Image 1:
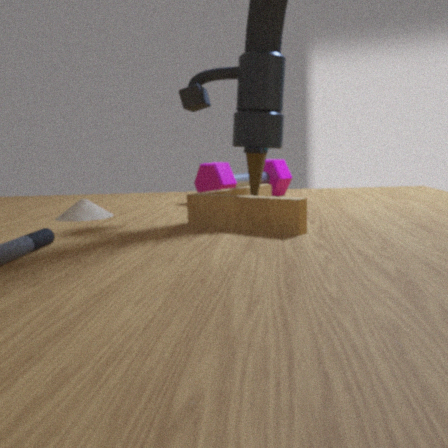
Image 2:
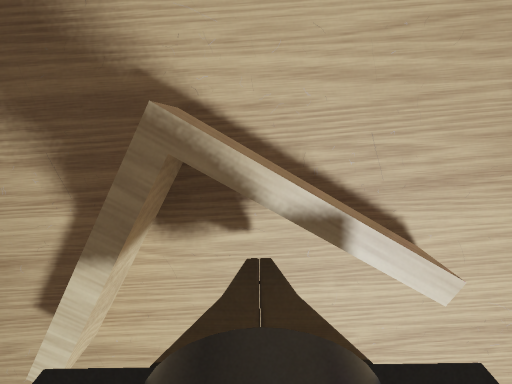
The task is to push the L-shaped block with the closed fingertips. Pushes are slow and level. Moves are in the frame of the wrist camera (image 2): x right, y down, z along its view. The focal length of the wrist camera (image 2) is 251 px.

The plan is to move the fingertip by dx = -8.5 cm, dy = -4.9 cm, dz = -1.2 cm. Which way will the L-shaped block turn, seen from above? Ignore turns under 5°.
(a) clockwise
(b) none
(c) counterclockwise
b
